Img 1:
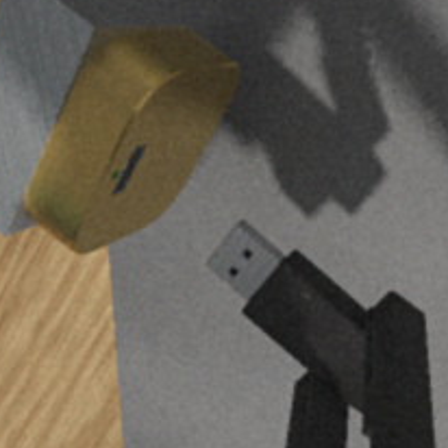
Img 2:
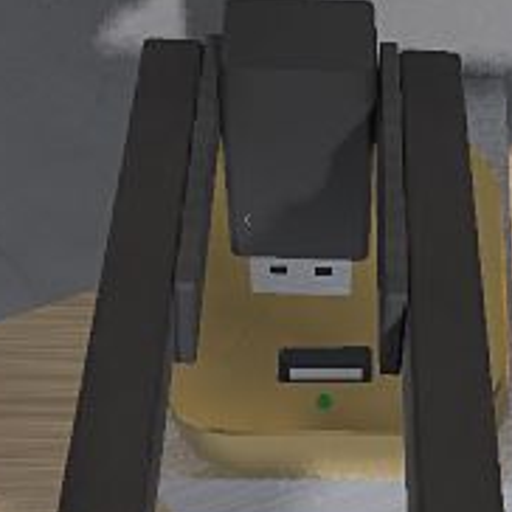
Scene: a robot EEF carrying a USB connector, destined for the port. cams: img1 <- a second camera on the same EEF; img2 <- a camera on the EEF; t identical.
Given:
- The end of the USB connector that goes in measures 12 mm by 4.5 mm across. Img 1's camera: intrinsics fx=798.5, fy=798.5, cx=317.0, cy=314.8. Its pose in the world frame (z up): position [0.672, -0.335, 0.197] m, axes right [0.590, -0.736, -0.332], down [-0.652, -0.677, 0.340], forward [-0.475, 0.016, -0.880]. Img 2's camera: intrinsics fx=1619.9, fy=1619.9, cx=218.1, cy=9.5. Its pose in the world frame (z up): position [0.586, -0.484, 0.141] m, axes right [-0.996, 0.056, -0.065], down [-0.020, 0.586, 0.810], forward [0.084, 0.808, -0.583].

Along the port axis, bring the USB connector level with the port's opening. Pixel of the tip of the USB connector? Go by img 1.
(129,169)
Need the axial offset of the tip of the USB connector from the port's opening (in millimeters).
25 mm
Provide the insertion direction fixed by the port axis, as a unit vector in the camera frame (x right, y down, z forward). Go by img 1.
[-0.79, -0.61, 0.06]
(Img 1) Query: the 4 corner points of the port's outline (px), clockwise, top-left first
(134,147), (147,143), (123,191), (110,196)
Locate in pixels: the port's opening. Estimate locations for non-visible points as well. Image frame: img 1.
(129,169)
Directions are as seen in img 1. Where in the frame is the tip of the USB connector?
(223,241)
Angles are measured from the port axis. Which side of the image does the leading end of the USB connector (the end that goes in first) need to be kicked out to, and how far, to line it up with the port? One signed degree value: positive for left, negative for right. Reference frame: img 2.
-7°
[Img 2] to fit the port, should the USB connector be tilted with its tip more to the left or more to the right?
right
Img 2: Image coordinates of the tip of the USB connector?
(301,278)
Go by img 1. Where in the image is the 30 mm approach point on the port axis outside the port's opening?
(242,256)
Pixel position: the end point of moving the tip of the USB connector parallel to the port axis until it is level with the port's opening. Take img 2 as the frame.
(323,364)
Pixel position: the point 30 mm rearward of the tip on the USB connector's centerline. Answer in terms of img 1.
(333,336)
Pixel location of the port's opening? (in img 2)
(325,364)
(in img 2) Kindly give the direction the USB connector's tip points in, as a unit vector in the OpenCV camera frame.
[0.05, 0.64, 0.77]
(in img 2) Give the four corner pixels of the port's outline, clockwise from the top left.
(279,347), (372,346), (372,382), (277,382)
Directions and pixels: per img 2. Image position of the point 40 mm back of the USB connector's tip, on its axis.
(298,75)
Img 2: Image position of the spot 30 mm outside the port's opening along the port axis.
(298,259)
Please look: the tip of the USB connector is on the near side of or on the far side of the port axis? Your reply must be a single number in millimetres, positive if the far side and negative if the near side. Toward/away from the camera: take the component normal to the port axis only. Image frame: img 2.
0
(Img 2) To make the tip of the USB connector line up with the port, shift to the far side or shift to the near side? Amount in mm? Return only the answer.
0 mm
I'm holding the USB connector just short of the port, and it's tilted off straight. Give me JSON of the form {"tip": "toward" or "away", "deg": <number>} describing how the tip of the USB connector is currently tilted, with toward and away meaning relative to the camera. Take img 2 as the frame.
{"tip": "toward", "deg": 2}
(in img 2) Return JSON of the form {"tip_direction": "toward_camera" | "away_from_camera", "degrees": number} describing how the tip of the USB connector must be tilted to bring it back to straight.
{"tip_direction": "away_from_camera", "degrees": 2}
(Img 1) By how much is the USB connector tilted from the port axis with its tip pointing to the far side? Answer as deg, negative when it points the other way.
-6
